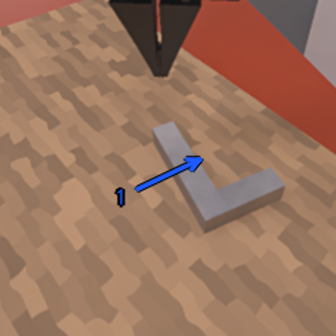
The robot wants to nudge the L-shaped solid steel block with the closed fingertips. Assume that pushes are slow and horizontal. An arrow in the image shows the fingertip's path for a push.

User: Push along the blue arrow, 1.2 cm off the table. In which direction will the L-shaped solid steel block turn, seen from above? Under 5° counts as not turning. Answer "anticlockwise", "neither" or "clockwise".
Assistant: clockwise
